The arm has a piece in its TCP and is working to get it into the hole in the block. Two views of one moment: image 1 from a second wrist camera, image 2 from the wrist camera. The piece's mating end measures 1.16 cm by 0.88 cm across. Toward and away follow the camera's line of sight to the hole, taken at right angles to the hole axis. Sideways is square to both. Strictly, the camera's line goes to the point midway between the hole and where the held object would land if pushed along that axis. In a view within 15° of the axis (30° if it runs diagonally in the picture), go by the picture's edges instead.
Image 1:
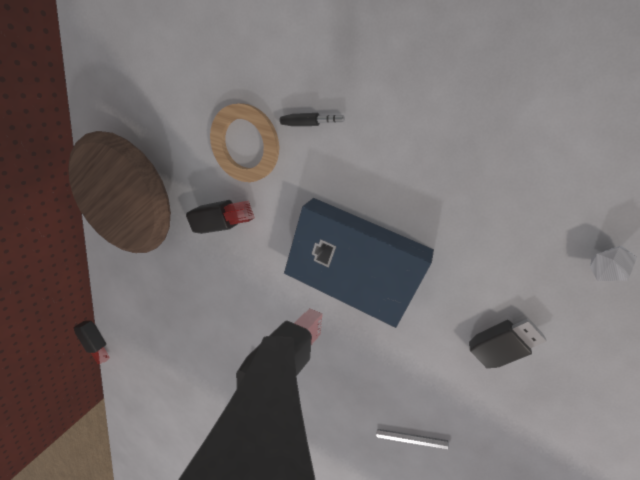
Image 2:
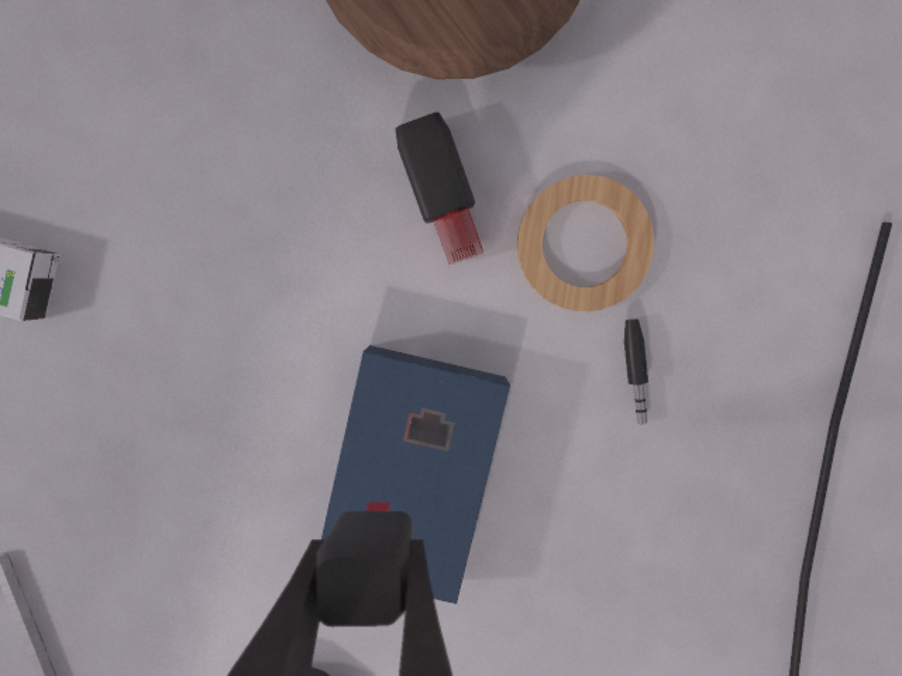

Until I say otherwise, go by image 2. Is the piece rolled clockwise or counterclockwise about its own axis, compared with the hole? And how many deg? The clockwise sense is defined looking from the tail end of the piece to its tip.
counterclockwise, 13.2 degrees

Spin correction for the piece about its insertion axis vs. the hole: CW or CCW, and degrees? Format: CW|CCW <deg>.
CW 13.2

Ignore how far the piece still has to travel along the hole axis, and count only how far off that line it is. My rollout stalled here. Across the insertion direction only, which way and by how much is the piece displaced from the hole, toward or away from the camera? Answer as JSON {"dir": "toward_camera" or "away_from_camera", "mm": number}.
{"dir": "away_from_camera", "mm": 14}

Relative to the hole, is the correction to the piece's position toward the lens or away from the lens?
Toward the lens

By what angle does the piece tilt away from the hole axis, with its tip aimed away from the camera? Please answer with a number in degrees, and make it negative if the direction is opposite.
+8.1

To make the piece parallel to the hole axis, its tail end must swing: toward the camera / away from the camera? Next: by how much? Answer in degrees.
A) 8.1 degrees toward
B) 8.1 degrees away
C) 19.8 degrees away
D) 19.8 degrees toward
B

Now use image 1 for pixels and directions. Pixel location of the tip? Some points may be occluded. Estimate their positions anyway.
(315, 321)

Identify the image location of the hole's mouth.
(324, 253)

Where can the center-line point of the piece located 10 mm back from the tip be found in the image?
(303, 333)

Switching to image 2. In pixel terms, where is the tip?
(379, 524)

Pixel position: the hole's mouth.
(428, 431)

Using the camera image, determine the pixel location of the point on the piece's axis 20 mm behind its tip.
(372, 549)

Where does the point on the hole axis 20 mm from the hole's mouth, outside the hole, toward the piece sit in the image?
(426, 450)

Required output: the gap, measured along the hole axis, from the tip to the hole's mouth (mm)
42 mm

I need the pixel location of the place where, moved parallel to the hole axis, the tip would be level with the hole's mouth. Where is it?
(395, 470)

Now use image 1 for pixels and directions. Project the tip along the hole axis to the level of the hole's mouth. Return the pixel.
(343, 274)

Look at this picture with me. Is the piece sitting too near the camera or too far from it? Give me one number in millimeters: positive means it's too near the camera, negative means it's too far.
-4 mm

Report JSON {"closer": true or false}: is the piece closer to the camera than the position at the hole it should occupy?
{"closer": false}
